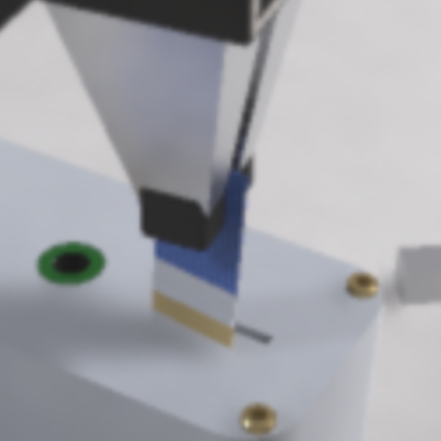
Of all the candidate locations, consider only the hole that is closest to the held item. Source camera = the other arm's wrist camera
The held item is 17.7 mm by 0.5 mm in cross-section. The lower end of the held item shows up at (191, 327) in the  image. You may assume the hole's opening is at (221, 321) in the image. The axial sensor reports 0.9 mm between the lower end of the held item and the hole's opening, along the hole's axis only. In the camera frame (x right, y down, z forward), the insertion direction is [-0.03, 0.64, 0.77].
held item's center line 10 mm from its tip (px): (194, 275)
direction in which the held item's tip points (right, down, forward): [-0.11, 0.76, 0.64]
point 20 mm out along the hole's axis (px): (220, 225)
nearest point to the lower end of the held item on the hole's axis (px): (221, 317)
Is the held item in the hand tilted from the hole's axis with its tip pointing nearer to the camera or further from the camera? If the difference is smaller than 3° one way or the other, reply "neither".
nearer
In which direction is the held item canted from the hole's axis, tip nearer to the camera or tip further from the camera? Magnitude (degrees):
nearer, 10°
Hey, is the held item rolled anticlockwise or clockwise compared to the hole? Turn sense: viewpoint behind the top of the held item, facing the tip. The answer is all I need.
clockwise
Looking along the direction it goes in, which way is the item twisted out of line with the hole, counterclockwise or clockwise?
It's twisted 9° clockwise out of line.
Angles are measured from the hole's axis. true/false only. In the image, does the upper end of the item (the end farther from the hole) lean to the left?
false
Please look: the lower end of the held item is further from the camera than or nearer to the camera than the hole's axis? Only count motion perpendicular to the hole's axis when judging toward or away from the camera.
nearer
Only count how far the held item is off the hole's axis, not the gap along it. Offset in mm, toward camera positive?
3 mm
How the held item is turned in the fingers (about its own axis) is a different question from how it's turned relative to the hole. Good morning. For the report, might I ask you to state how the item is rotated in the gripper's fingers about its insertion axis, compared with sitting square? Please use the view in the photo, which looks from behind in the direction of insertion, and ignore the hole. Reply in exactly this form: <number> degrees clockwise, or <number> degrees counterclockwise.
17 degrees clockwise
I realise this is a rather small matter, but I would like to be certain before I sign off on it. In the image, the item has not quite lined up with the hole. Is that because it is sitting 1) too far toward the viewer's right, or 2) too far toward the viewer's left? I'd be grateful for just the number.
2
